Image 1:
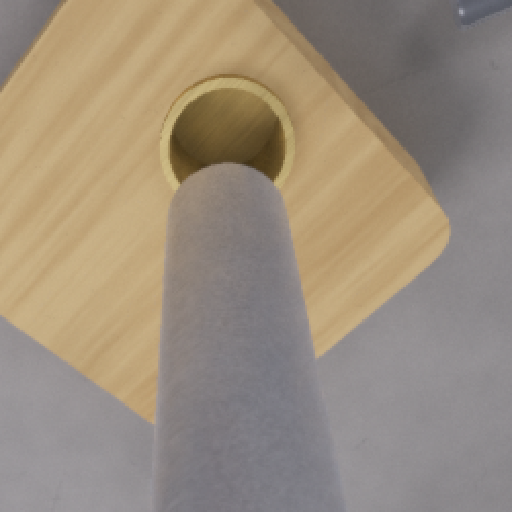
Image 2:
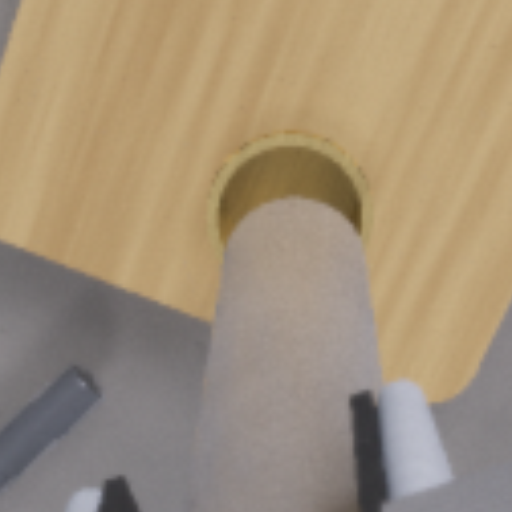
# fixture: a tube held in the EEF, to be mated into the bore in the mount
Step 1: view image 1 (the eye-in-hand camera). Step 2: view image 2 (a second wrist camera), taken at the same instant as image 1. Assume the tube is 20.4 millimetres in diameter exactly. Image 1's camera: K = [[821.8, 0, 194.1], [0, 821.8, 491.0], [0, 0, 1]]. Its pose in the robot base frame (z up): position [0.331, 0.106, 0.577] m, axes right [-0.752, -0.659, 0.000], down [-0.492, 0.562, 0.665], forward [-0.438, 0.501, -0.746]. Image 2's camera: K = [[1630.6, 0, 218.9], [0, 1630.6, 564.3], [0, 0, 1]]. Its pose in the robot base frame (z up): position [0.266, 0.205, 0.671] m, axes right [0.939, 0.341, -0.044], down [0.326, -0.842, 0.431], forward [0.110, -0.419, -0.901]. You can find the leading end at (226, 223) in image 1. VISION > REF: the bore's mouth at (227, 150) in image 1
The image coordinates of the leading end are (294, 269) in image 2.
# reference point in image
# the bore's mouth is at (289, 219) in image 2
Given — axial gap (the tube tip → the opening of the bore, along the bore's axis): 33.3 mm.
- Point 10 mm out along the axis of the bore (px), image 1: (228, 169)
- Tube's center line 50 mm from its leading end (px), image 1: (238, 394)
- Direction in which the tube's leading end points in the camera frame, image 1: [0.00, -0.67, 0.75]
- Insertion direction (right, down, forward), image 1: [0.00, -0.67, 0.75]
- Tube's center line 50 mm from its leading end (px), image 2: (293, 386)
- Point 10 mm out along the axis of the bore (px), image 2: (289, 234)
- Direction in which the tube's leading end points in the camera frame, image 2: [0.04, -0.43, 0.90]
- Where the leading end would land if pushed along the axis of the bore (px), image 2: (294, 213)
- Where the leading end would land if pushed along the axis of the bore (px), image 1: (221, 153)

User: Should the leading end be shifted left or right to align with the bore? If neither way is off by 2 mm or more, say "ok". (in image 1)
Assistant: ok

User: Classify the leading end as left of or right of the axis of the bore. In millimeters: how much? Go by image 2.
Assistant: Right, 0.8 mm
